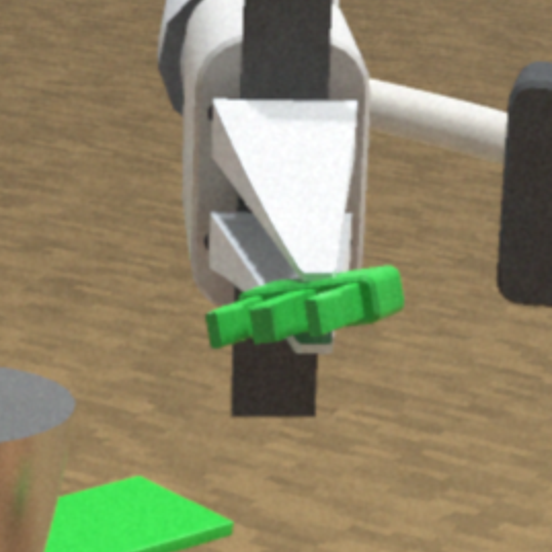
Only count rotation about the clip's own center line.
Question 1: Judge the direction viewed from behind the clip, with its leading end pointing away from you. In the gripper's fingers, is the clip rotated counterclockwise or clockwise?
clockwise

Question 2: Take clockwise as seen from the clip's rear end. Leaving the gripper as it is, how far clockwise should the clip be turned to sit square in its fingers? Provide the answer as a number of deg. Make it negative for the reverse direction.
-17

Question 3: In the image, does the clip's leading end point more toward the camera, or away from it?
toward
